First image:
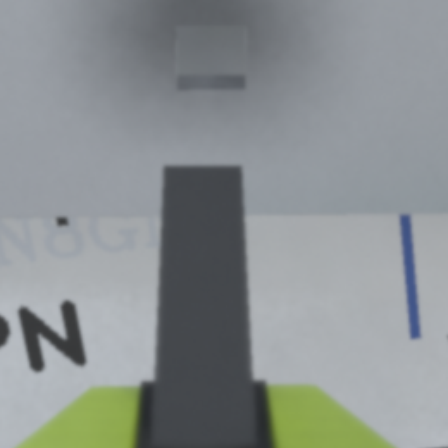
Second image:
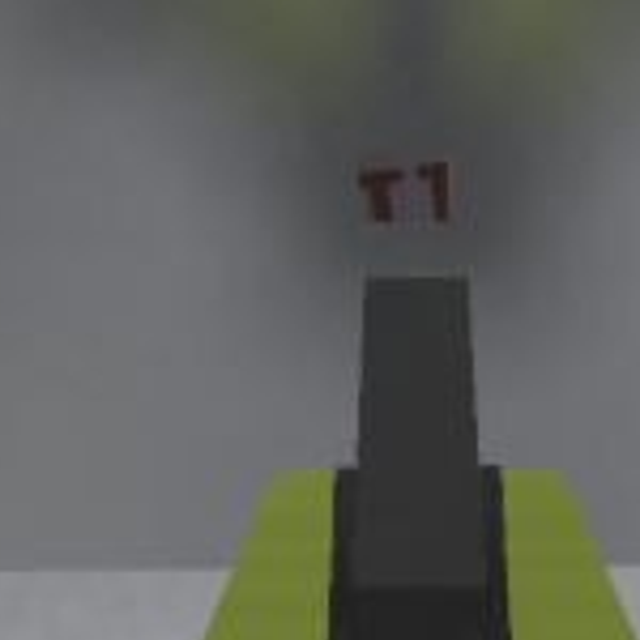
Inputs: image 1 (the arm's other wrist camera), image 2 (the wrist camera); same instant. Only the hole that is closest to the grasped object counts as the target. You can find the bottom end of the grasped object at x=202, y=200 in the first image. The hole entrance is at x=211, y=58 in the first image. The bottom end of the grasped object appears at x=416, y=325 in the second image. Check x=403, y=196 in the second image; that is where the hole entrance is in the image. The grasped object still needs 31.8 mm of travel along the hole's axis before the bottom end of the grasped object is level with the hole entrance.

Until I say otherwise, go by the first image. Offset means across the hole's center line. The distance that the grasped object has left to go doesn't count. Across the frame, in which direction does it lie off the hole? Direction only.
left
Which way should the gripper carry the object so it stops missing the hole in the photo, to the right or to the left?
It should carry it to the right.
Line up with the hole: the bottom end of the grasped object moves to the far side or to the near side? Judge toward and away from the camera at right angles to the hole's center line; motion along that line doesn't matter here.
near side
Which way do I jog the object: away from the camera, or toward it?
toward
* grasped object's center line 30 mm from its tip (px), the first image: x=203, y=370
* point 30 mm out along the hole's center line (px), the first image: x=213, y=176
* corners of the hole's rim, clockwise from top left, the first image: x=176, y=25, x=245, y=25, x=245, y=89, x=177, y=90
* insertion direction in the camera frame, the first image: [-0.04, -0.47, 0.88]
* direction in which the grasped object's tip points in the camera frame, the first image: [-0.04, -0.47, 0.88]
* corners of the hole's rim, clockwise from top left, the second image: x=357, y=154, x=449, y=153, x=449, y=238, x=359, y=239
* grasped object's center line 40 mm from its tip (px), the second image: x=418, y=596
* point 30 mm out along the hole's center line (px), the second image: x=403, y=336
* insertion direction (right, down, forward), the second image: [0.03, -0.37, 0.93]
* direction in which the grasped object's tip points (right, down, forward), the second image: [0.03, -0.37, 0.93]
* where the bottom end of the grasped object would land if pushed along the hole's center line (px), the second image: x=415, y=178
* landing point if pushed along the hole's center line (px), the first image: x=202, y=71
